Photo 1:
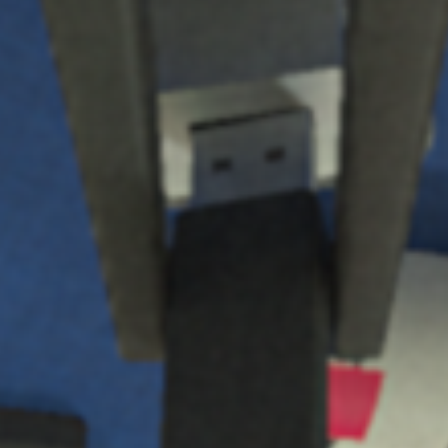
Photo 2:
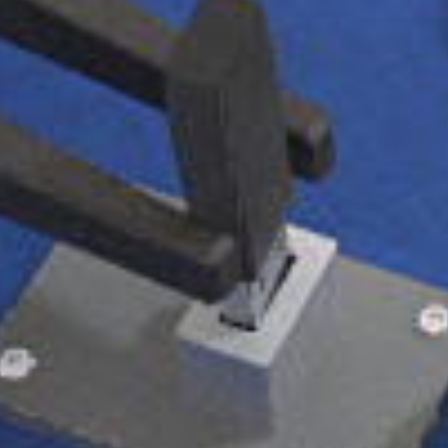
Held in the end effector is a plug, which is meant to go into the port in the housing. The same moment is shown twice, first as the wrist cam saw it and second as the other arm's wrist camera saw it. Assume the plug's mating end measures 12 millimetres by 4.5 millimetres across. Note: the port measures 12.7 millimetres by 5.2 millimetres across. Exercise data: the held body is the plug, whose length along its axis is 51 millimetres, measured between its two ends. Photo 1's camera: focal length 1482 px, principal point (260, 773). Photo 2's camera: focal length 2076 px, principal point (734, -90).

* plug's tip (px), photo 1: (255, 137)
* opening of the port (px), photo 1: (252, 135)
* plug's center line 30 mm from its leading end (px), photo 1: (247, 369)
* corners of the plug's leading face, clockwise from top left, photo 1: (191, 130), (308, 107), (318, 144), (203, 166)
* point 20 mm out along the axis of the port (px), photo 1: (260, 286)
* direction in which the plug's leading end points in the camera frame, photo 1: [0.02, -0.90, 0.44]
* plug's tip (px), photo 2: (257, 283)
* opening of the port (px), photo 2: (258, 287)
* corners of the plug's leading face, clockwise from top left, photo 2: (258, 240), (291, 248), (257, 327), (223, 319)
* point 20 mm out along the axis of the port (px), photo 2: (249, 194)
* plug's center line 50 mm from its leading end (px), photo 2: (212, 41)
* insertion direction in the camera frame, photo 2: [-0.11, 0.69, 0.71]
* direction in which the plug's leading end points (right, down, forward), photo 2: [-0.07, 0.66, 0.74]
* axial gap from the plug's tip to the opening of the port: 0.5 mm
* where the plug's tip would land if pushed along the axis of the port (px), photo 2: (258, 285)
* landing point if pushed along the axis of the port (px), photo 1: (254, 134)

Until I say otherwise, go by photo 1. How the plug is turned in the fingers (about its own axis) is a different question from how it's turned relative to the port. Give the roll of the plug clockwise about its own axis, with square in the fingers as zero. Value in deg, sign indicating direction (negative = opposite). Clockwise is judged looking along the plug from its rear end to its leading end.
-14

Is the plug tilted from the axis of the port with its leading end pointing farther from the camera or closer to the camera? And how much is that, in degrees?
farther, 1°

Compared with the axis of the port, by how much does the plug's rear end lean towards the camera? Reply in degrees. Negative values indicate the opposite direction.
+1

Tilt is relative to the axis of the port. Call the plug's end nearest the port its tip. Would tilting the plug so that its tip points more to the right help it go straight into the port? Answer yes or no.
no

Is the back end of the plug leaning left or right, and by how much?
Left, 3°

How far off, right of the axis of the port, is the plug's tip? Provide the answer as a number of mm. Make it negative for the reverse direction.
+0.2

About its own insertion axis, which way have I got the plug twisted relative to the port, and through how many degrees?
Counterclockwise, through 6 degrees.

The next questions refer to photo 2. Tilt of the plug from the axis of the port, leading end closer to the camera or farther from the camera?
farther
